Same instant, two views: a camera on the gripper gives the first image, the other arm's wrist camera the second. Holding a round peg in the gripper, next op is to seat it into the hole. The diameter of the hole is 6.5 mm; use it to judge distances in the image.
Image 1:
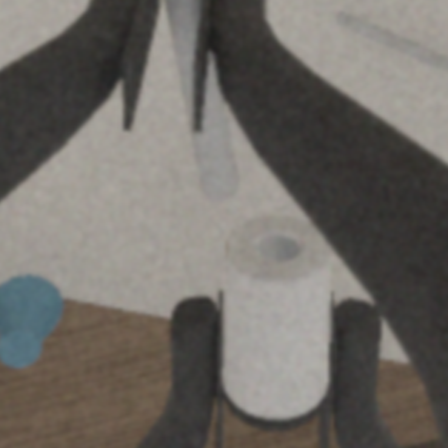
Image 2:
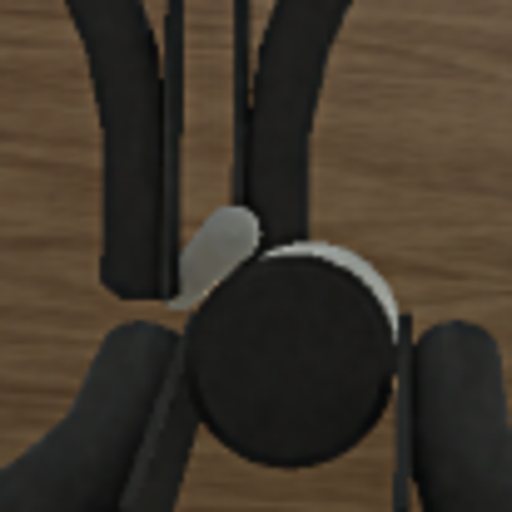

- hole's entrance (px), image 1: (278, 245)
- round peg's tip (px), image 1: (223, 199)
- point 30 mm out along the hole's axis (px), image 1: (283, 57)
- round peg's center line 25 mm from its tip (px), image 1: (188, 23)
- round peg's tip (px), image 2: (235, 230)
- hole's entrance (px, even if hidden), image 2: (310, 333)
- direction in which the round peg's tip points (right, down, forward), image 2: [0.21, -0.26, -0.94]
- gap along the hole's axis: 13.0 mm
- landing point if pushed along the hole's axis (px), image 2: (220, 234)
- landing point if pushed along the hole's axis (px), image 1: (222, 283)
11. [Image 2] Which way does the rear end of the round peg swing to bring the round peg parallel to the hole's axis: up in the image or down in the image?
up
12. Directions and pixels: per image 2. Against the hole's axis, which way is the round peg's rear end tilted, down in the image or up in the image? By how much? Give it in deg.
down, 8.5°
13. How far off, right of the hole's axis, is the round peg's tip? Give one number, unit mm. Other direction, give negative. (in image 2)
-8.1
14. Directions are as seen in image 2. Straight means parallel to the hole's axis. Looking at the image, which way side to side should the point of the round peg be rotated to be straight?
Left
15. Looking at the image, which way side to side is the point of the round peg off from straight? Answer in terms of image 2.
Right
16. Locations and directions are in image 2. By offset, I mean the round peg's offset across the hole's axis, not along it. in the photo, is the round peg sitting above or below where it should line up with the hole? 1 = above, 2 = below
1
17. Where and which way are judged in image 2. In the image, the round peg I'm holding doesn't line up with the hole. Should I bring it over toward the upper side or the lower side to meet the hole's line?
lower
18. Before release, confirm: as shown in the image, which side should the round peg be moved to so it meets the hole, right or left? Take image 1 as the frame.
Right
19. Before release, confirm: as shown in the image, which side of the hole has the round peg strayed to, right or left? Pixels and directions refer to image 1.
Left
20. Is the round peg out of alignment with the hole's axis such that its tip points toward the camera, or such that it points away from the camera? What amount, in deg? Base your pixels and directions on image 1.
toward, 8.6°
